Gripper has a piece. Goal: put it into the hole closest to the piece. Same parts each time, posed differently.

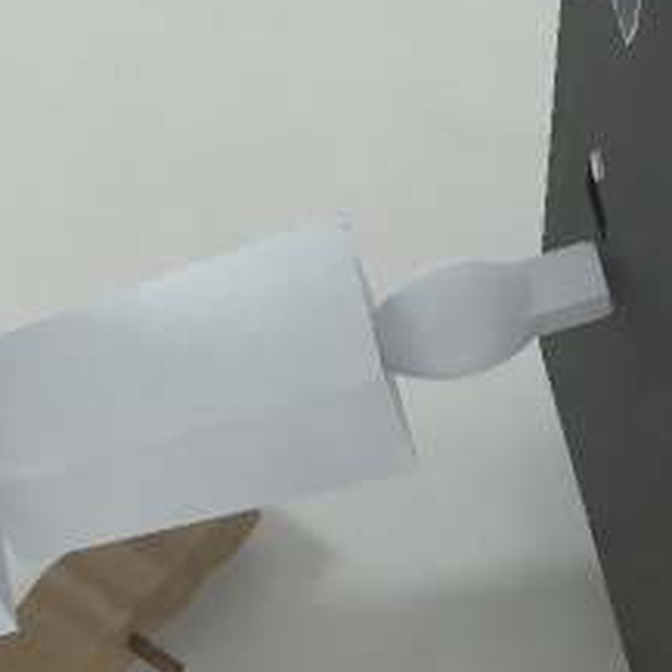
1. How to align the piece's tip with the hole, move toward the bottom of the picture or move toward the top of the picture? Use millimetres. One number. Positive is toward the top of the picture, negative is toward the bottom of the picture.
5.1

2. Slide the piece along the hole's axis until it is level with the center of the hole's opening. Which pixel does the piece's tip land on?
(609, 275)

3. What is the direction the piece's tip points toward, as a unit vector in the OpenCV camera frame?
[0.96, -0.28, -0.06]

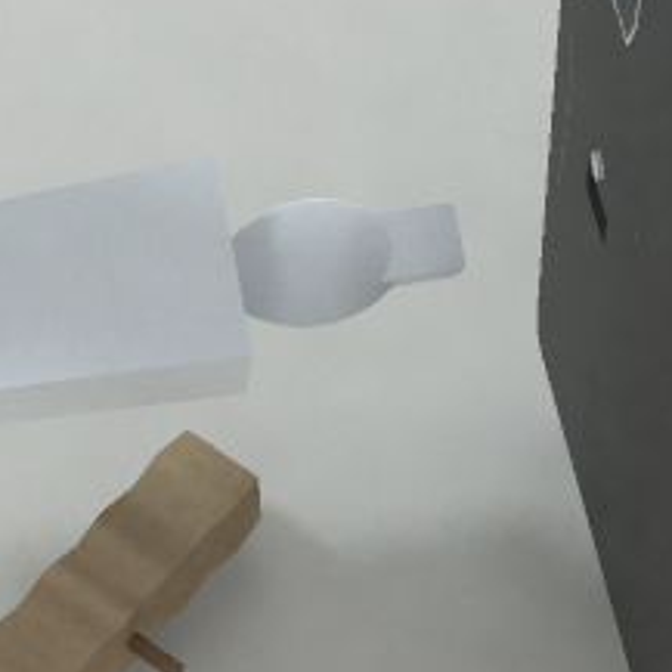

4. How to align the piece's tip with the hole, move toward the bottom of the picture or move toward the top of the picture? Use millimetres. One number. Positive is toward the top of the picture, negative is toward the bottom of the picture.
0.8

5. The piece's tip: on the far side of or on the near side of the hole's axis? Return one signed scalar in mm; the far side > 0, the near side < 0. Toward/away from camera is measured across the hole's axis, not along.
2.1

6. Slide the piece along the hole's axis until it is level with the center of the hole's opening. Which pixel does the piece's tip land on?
(592, 215)

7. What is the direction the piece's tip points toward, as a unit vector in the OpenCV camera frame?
[0.98, -0.18, 0.11]

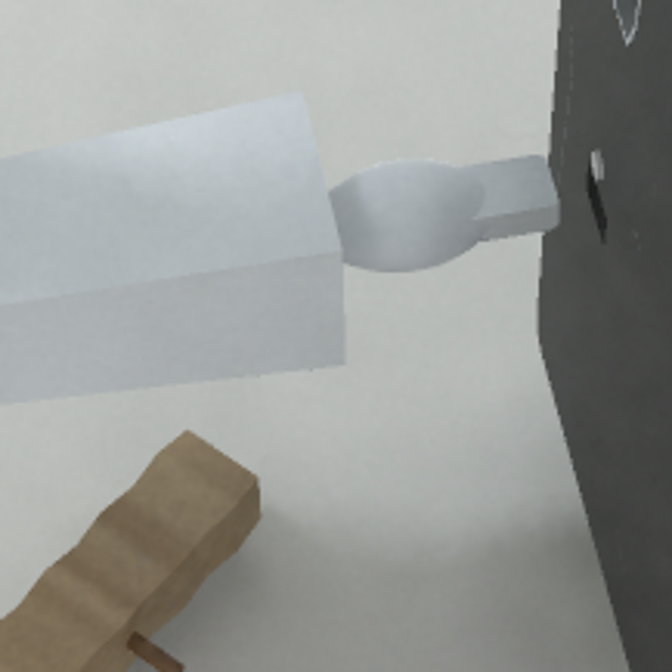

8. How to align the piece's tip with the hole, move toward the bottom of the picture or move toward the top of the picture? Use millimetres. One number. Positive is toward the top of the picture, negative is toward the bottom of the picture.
-1.4

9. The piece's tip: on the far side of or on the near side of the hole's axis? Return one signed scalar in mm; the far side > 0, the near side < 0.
0.4

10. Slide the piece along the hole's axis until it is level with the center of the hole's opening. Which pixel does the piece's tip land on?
(592, 184)

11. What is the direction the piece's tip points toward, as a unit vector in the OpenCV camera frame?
[0.98, -0.18, 0.11]

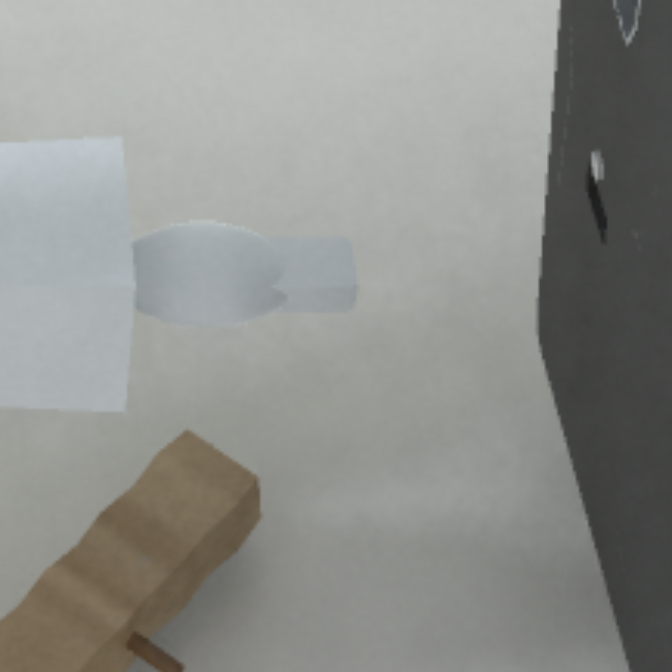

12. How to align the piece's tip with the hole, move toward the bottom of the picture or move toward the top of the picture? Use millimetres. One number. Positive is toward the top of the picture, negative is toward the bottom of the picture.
2.0

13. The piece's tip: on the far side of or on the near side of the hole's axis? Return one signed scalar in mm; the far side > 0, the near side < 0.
4.7

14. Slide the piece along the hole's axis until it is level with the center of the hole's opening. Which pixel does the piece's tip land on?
(589, 234)

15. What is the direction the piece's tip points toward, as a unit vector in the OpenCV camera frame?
[0.98, -0.02, 0.17]

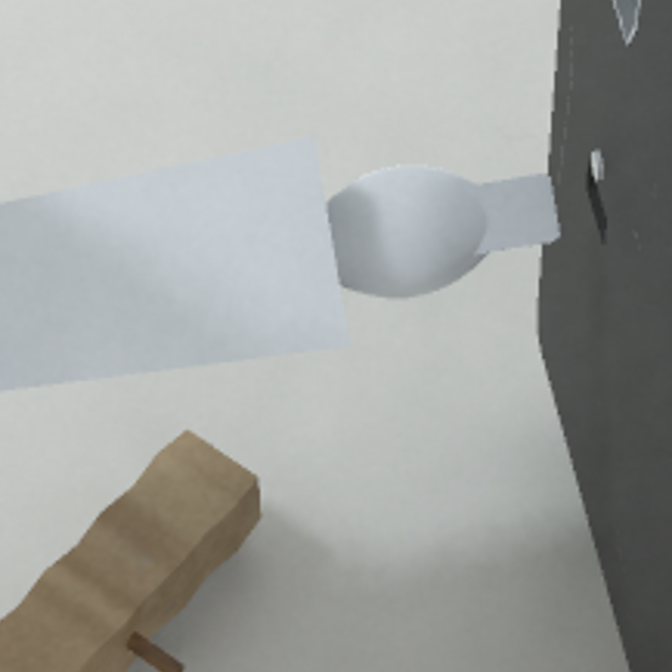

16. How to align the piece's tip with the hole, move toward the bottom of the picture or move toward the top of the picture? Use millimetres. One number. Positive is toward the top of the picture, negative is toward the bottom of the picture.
-0.3

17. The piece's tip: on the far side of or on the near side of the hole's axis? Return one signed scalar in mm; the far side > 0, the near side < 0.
-1.0

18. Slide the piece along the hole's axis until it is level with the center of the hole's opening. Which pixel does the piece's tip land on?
(598, 199)

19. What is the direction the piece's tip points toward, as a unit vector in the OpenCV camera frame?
[0.98, -0.18, 0.11]

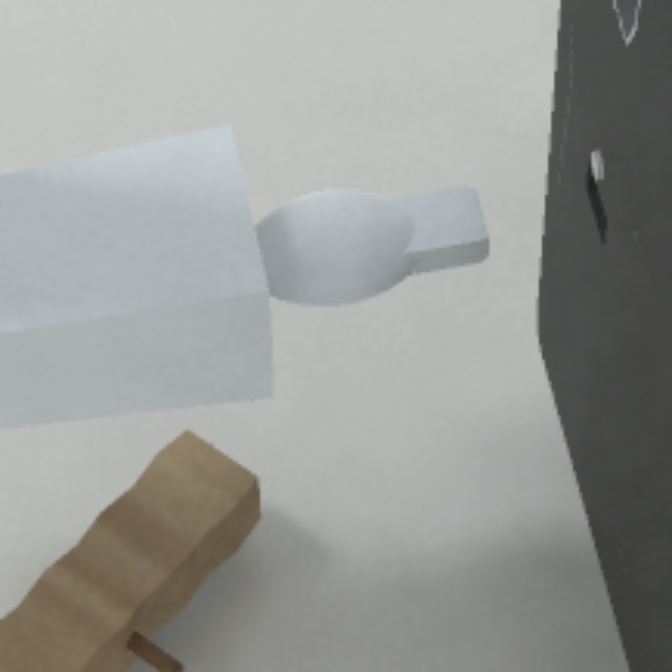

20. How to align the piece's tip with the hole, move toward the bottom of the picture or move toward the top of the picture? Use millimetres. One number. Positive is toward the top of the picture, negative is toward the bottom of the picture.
0.0

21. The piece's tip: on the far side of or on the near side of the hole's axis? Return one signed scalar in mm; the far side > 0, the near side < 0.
0.0

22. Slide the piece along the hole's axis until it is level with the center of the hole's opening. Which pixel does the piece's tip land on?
(596, 203)

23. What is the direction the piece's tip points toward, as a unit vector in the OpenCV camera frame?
[0.98, -0.18, 0.11]

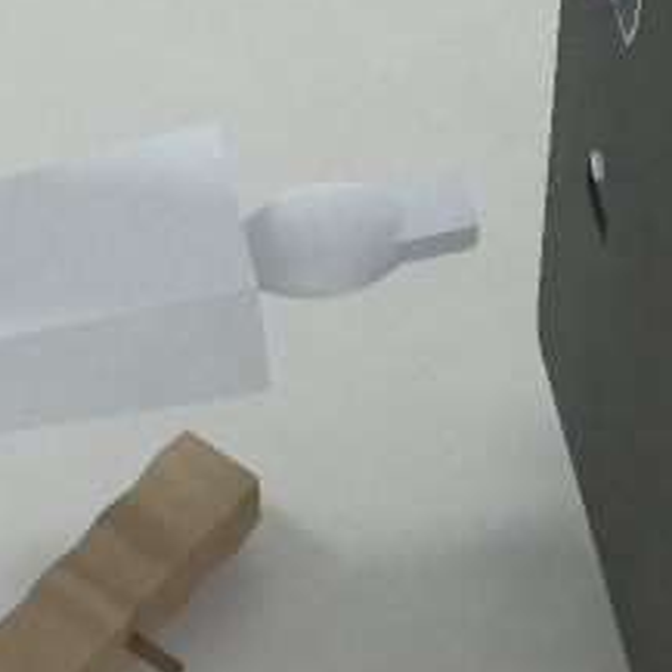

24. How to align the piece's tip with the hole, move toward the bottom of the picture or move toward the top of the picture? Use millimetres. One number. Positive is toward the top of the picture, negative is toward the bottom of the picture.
-1.1

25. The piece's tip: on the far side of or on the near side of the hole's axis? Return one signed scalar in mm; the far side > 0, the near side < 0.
0.7

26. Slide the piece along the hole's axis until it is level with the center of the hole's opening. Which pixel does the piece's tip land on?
(592, 189)

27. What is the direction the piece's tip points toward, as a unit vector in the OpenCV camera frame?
[0.97, -0.22, 0.09]

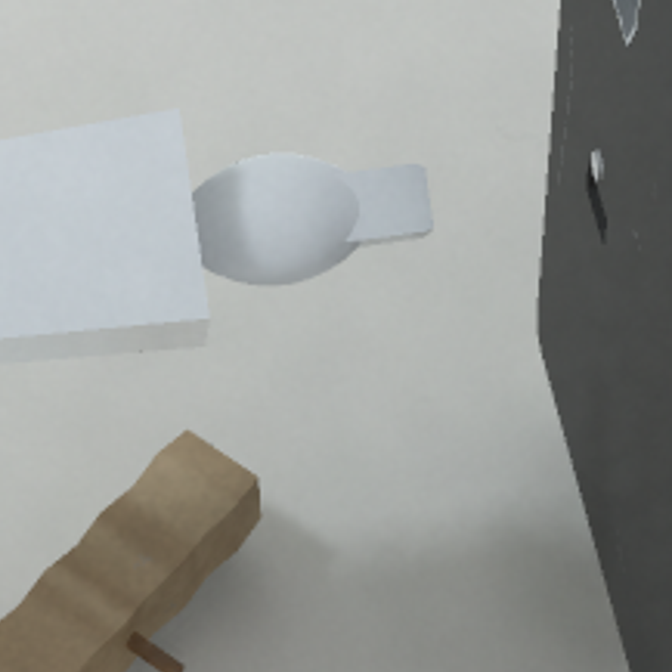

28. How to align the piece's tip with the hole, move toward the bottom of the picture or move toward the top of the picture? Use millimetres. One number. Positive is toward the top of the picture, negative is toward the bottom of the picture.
-2.2

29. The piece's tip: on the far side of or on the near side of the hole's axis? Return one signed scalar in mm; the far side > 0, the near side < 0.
-2.8

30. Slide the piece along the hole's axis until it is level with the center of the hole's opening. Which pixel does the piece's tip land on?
(599, 171)

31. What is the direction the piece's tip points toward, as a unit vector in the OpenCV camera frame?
[0.99, -0.14, 0.09]
